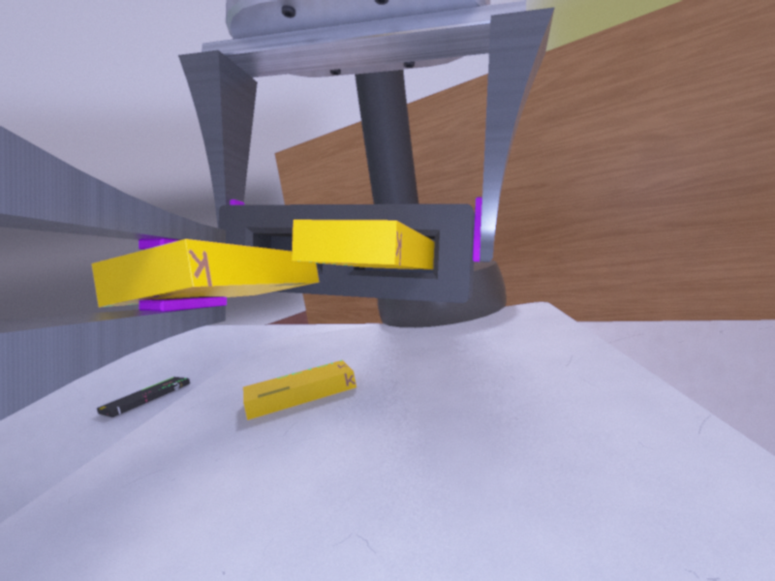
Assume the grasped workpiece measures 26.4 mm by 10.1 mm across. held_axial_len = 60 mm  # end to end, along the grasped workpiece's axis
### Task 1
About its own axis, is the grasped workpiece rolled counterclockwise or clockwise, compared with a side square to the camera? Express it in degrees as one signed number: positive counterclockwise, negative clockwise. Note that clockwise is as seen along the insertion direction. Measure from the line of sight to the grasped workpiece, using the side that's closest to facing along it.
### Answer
10.9

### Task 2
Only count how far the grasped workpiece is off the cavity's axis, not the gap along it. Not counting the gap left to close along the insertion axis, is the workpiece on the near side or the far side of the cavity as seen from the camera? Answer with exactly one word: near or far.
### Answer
near

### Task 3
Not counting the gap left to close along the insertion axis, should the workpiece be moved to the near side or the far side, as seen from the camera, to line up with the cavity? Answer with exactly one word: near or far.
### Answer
far

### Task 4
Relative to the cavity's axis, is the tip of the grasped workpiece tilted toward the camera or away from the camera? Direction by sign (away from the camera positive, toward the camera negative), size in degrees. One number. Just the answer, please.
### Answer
0.0

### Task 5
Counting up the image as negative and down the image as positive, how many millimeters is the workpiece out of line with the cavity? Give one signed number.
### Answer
+9.3 mm

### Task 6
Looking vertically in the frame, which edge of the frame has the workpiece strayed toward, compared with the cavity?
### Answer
The bottom edge

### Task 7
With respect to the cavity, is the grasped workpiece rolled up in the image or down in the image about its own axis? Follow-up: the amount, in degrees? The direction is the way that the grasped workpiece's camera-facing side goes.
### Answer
13.1° up

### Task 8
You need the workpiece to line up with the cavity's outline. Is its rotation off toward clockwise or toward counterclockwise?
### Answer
It's off toward counterclockwise.

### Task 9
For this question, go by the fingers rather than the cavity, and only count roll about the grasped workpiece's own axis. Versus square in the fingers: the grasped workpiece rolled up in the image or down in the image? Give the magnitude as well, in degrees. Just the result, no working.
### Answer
11.2° up

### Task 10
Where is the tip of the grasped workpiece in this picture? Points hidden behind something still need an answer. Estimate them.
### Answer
[284, 275]

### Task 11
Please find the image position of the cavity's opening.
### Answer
[283, 249]

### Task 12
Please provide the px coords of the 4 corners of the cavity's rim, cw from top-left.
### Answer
[250, 232], [318, 233], [317, 268], [248, 265]

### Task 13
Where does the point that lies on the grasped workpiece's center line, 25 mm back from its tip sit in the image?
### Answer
[241, 274]

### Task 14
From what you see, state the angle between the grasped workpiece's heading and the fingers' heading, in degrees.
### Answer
0.4

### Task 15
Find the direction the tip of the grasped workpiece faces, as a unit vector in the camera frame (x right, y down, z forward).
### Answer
[0.27, -0.03, 0.96]

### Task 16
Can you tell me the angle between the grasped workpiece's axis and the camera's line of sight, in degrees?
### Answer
30.2

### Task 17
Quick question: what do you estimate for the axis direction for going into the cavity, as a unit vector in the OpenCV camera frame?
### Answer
[0.27, -0.02, 0.96]

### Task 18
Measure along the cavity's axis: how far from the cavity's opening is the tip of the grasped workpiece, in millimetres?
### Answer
4.9 mm

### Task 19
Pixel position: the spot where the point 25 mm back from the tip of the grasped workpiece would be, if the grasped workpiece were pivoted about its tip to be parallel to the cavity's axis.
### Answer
[241, 274]

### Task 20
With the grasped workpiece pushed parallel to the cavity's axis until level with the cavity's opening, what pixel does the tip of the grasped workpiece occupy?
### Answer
[290, 275]
